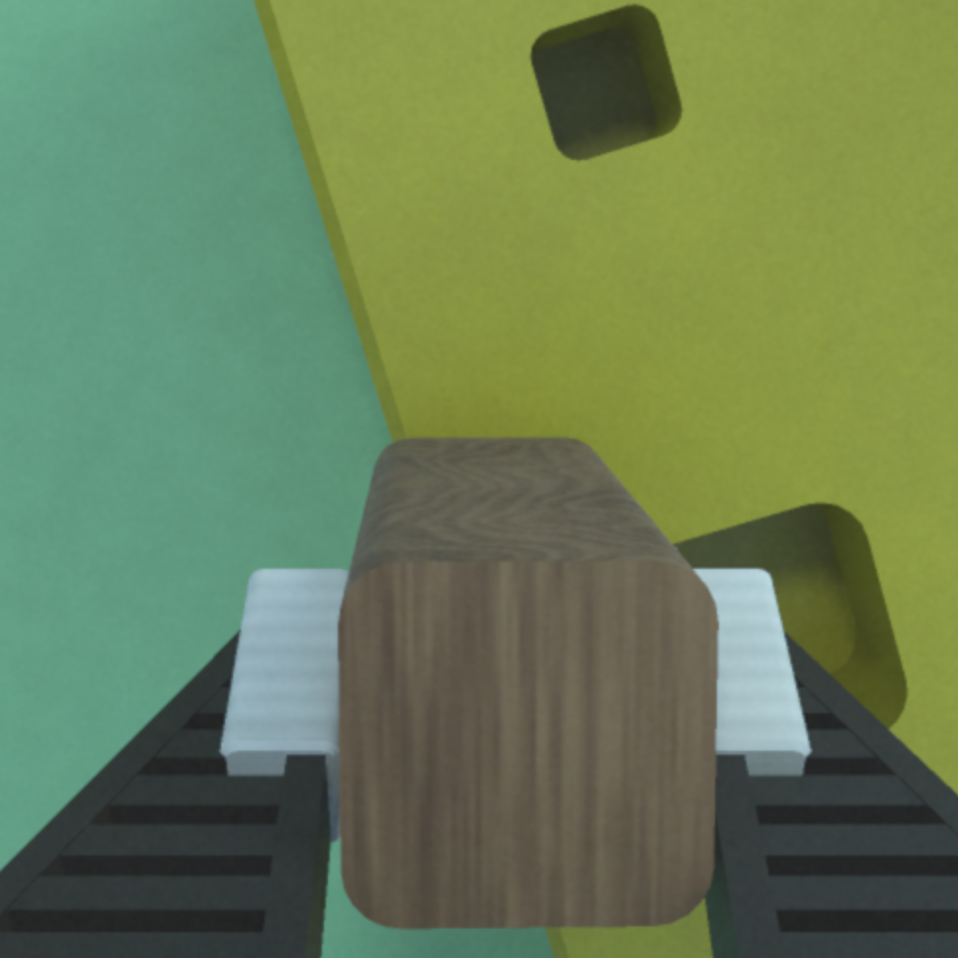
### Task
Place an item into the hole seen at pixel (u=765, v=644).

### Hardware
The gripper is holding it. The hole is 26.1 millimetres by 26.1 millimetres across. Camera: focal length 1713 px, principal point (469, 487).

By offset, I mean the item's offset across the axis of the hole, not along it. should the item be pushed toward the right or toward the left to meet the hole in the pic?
toward the right
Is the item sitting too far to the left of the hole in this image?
Yes
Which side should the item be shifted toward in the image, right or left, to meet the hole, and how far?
Right, 29 mm
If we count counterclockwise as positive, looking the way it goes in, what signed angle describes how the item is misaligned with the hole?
-17°
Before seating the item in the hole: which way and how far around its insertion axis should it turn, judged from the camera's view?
counterclockwise 17°
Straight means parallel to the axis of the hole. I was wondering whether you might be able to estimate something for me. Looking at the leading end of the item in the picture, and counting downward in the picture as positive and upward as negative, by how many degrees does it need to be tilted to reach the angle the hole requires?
-2°
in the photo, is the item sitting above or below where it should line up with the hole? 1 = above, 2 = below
1
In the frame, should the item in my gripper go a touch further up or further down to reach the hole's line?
down
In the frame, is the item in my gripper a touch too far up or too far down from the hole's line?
up
